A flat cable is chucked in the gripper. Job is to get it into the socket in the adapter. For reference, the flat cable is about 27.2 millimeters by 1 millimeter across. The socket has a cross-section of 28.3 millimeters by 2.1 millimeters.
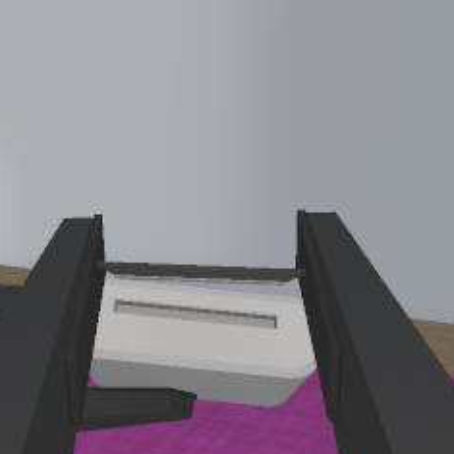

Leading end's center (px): x=201, y=279
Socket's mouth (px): x=195, y=313
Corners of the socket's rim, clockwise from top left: x=115, y=299, x=276, y=316, x=276, y=328, x=114, y=311
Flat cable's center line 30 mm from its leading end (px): x=200, y=269
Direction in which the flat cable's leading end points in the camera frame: [0.02, 0.20, 0.98]
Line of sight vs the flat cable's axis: 3°
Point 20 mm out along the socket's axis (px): x=196, y=288
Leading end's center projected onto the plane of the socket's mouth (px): x=200, y=290
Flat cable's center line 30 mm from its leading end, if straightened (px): x=204, y=228
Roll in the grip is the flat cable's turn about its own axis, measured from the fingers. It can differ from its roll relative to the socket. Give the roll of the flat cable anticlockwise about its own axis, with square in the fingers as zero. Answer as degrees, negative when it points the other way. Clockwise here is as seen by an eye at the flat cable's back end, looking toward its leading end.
-3
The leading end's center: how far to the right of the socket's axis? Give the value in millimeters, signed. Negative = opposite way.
0.9
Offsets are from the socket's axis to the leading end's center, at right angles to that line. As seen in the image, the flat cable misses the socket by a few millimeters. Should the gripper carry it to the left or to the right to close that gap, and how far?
To the left, 0.9 mm
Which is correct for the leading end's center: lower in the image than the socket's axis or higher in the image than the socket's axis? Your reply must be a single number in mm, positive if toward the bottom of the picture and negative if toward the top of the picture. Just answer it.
-4.1
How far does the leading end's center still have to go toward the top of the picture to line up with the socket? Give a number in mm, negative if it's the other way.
-4.1
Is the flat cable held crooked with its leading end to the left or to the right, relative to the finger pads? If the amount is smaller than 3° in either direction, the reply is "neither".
neither
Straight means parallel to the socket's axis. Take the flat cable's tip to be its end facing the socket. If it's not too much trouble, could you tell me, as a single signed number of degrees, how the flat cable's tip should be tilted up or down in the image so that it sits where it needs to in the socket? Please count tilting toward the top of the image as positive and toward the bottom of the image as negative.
-11°
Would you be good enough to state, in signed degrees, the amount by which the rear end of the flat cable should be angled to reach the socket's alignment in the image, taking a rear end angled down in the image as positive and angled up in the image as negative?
-11°
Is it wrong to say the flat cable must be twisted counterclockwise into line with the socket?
Yes
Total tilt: 11°
